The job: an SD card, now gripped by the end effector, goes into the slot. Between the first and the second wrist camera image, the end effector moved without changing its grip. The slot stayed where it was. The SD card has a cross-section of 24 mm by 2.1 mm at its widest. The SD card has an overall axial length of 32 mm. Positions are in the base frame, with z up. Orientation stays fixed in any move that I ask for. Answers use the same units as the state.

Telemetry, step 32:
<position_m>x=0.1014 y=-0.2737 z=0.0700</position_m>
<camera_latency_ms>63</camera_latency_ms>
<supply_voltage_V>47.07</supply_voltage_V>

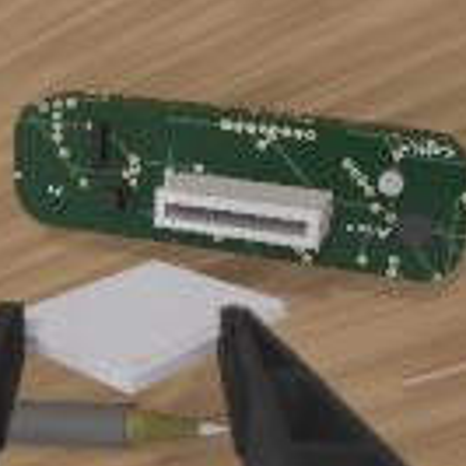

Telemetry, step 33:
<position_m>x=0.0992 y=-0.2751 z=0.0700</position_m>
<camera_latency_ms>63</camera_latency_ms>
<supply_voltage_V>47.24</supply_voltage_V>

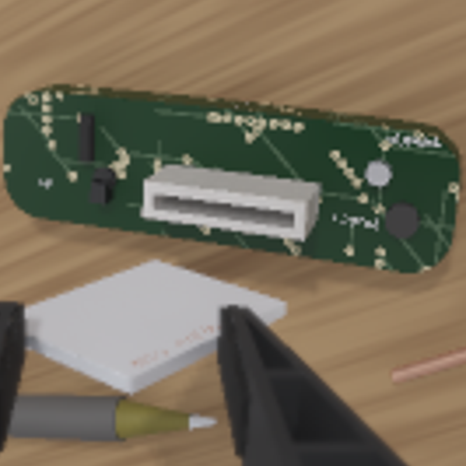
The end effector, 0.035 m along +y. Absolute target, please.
x=0.0992 y=-0.2401 z=0.0700

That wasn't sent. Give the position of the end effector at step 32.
x=0.1014 y=-0.2737 z=0.0700

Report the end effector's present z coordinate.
0.0700 m
